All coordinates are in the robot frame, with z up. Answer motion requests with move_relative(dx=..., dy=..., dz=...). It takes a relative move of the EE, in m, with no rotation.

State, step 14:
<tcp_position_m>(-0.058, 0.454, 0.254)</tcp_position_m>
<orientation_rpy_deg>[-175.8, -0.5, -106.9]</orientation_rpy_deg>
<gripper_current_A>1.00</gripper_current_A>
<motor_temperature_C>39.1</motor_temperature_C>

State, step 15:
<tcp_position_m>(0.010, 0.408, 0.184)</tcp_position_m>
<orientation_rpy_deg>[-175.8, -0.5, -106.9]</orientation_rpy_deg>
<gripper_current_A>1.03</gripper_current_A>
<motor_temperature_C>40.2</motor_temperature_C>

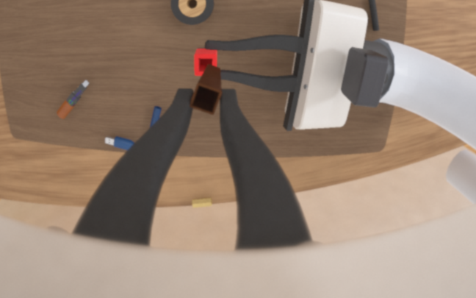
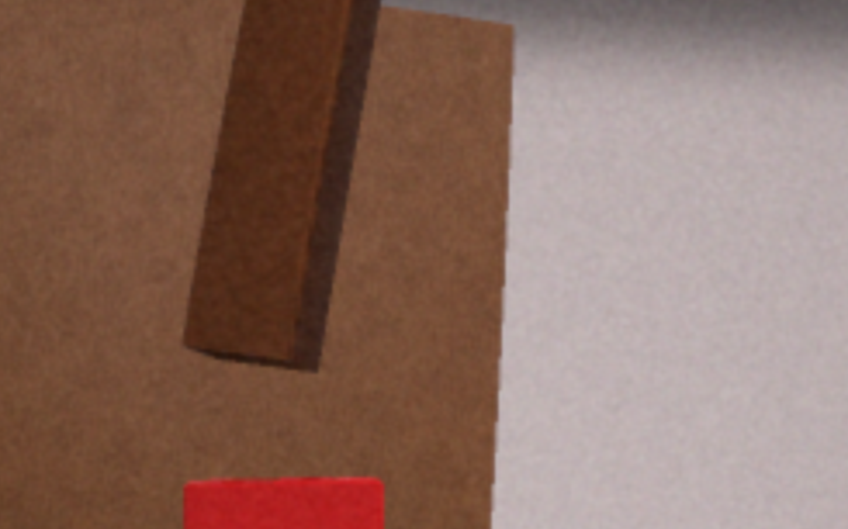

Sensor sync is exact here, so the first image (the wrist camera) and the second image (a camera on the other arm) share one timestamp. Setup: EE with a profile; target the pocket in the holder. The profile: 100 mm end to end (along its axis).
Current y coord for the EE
0.408
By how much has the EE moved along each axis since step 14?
(0.068, -0.046, -0.070)
